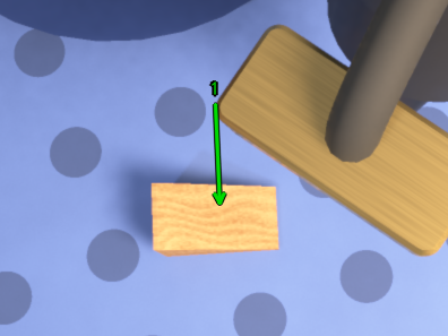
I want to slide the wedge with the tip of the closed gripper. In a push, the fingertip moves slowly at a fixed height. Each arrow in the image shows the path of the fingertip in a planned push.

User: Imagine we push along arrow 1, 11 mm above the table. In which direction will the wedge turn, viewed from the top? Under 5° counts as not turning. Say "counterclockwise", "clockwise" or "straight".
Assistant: clockwise
